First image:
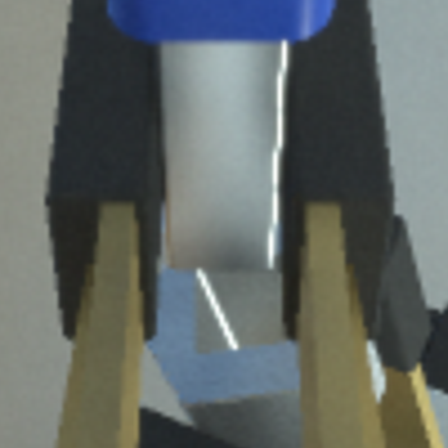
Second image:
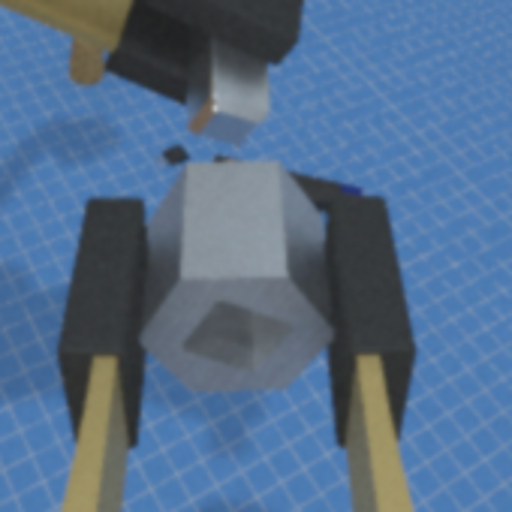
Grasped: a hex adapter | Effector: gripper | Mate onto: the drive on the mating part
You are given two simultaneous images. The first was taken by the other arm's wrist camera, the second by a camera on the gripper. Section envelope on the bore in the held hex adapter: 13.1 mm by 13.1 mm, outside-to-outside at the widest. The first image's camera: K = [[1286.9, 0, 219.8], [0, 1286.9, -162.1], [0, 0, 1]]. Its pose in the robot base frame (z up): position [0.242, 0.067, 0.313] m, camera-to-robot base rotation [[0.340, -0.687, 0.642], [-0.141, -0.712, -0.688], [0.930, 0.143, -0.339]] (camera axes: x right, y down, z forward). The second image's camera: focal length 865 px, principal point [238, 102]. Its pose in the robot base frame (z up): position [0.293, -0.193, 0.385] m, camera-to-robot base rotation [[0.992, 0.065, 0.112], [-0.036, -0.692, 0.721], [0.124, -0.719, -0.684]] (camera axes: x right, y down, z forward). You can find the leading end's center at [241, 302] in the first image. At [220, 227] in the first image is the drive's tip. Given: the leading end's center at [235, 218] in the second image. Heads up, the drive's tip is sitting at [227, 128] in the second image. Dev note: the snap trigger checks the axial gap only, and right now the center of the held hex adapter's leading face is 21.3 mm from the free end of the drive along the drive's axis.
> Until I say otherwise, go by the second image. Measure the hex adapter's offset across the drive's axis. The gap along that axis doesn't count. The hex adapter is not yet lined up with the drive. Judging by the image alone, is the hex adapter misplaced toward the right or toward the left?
Toward the right
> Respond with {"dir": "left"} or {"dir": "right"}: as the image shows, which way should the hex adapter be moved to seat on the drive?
{"dir": "left"}
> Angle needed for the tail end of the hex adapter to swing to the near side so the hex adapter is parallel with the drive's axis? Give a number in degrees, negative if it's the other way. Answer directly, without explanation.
-16
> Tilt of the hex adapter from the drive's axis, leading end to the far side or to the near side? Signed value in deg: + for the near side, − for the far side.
-16
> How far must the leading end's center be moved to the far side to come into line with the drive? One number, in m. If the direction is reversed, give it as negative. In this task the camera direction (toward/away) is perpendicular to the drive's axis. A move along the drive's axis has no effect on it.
+0.003
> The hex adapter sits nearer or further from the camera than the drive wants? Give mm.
Nearer, 3 mm.
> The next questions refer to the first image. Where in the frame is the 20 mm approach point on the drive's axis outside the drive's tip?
[220, 298]
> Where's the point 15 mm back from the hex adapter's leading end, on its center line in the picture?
[266, 359]
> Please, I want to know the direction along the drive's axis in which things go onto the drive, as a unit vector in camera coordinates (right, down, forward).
[0.00, -0.69, -0.72]
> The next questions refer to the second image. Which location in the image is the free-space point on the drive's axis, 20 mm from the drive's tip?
[228, 218]
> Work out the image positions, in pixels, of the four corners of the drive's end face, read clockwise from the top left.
[215, 106], [264, 121], [239, 149], [191, 136]
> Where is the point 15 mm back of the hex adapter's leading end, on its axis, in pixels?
[235, 282]
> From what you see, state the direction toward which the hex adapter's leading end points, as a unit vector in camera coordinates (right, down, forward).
[-0.01, -0.59, 0.81]
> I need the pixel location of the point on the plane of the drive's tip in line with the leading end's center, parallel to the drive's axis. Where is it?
[234, 121]
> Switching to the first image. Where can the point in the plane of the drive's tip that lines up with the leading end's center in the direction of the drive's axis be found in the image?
[243, 227]
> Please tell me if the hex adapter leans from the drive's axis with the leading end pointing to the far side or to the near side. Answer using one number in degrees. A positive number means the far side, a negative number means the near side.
+7
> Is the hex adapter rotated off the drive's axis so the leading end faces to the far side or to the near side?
Far side
